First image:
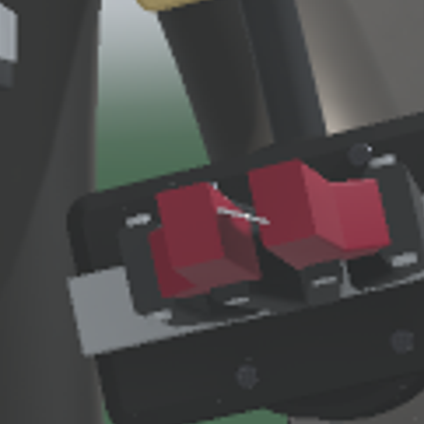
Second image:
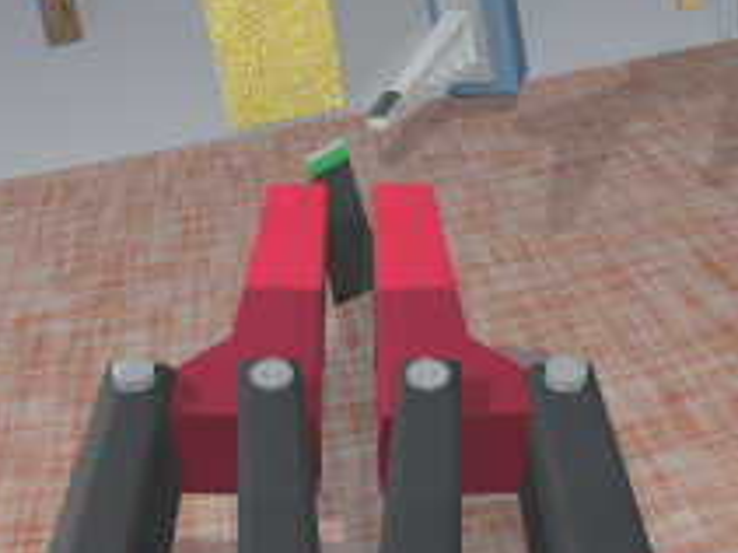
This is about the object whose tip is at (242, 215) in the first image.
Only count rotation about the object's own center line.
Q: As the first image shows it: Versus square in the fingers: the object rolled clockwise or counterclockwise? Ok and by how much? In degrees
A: 27.7 degrees clockwise

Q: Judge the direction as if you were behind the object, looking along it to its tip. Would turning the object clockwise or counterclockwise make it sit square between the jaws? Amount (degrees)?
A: 27.7 degrees clockwise

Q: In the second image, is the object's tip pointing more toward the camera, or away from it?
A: away

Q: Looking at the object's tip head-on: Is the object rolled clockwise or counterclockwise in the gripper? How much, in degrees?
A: 27.7 degrees clockwise
